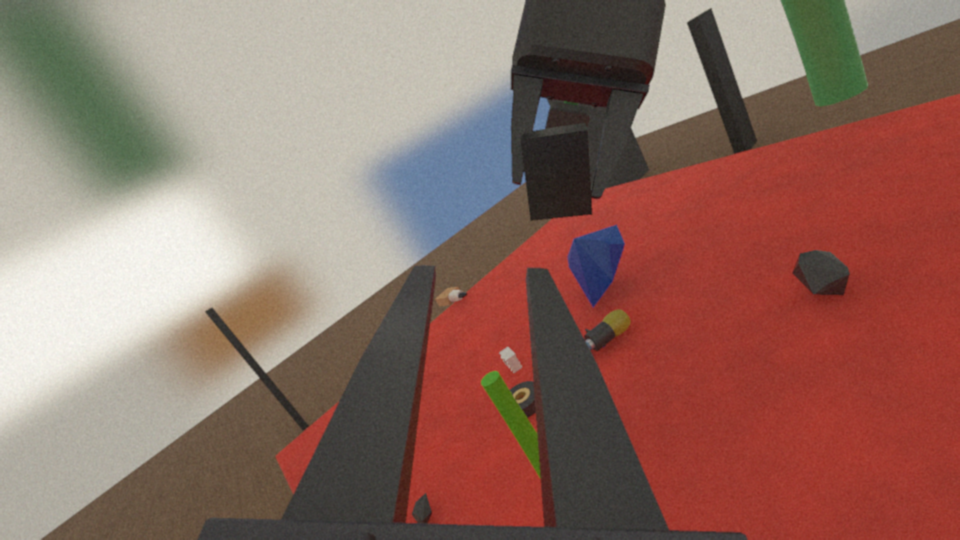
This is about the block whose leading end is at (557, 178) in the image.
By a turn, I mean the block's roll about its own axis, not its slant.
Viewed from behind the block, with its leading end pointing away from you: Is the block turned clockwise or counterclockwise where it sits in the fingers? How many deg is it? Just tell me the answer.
Clockwise, 17 degrees
